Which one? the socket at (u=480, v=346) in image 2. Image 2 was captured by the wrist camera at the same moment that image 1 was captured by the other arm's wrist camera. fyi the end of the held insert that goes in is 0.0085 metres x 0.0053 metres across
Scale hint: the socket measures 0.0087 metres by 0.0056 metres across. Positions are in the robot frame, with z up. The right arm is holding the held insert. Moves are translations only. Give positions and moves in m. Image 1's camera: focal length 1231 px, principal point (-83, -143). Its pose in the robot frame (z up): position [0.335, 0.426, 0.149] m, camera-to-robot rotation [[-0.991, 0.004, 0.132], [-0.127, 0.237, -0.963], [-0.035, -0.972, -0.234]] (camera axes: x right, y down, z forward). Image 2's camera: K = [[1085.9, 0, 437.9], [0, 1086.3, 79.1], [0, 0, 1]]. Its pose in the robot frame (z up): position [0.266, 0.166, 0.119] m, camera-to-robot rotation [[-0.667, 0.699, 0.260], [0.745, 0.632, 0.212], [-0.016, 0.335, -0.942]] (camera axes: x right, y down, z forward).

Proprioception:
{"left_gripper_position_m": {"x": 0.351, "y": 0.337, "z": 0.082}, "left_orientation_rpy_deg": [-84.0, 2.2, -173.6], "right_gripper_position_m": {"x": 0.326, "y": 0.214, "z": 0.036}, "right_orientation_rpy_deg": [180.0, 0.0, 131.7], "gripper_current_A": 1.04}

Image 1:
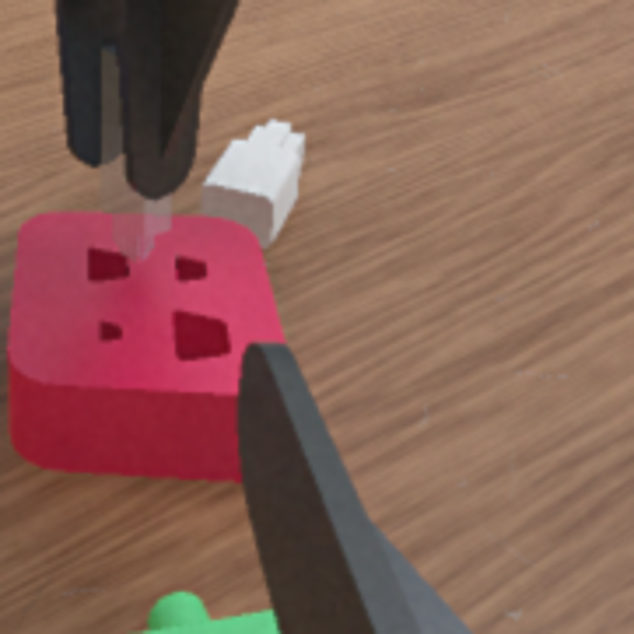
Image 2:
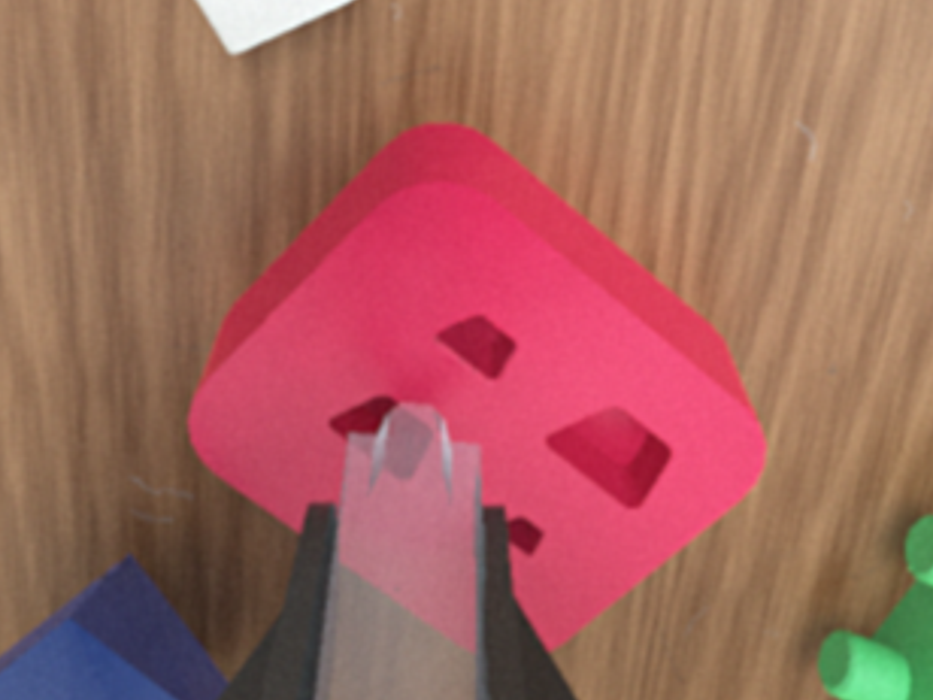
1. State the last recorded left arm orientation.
[-84.0, 2.2, -173.6]
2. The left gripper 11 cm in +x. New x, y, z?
{"x": 0.461, "y": 0.337, "z": 0.082}
